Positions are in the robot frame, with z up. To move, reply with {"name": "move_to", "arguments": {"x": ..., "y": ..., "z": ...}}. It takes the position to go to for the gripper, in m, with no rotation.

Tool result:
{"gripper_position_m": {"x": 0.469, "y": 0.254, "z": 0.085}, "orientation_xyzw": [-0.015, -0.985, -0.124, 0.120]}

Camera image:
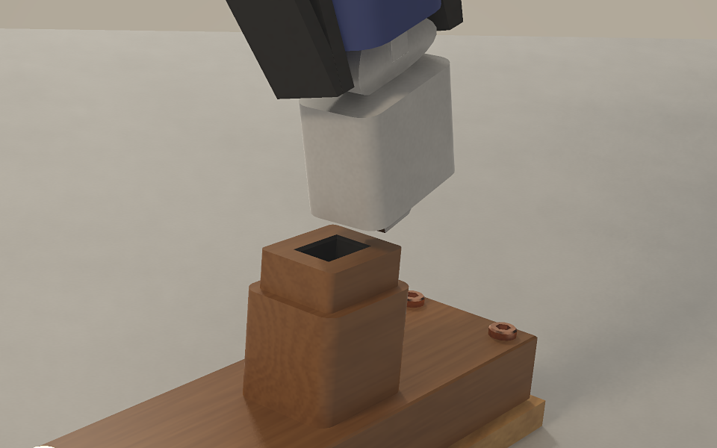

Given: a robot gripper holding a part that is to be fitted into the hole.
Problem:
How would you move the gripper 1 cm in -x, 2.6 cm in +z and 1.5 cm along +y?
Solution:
{"name": "move_to", "arguments": {"x": 0.459, "y": 0.269, "z": 0.111}}
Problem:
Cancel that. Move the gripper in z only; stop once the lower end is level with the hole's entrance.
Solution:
{"name": "move_to", "arguments": {"x": 0.469, "y": 0.254, "z": 0.082}}
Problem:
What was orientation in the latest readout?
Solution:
[-0.015, -0.985, -0.124, 0.120]
